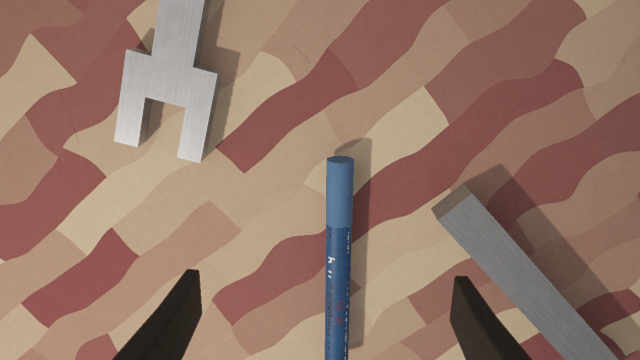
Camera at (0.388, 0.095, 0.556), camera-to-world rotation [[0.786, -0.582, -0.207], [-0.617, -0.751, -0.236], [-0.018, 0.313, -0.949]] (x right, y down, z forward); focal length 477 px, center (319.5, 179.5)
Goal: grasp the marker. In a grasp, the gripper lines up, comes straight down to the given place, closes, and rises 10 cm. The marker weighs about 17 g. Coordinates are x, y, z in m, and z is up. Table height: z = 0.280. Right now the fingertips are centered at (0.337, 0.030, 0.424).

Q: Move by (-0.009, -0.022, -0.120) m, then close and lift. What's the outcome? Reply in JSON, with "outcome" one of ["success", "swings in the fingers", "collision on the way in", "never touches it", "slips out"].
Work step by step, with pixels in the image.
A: Open fingertips: (269, 214) and (409, 218)
Their height above the table: 0.024 m
Way in: clear.
Between the pads: nothing. They close 0.007 m short of it.
Answer: {"outcome": "never touches it"}
